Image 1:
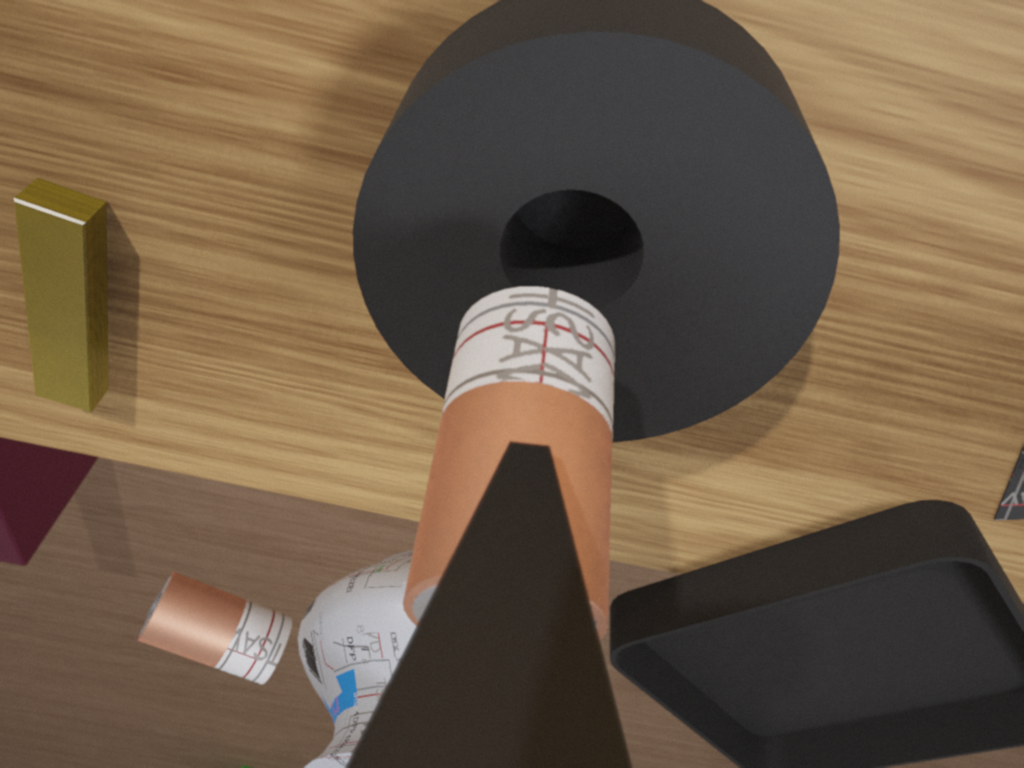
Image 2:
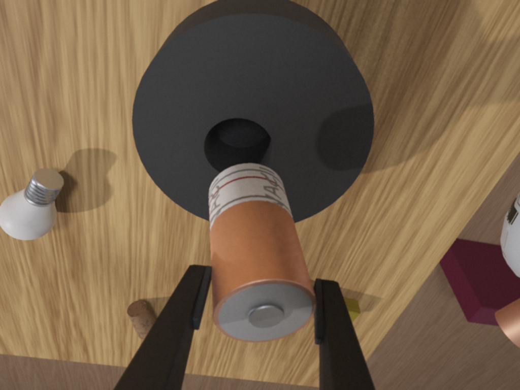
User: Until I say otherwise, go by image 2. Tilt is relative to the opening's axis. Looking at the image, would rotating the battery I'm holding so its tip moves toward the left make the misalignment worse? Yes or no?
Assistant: Yes

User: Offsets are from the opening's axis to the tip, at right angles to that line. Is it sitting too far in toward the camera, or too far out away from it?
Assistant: Too far out away from it

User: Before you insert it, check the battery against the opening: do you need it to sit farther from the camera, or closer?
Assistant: Closer

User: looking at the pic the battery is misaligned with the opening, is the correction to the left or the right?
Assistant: to the left

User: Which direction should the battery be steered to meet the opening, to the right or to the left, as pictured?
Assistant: It should be steered to the left.
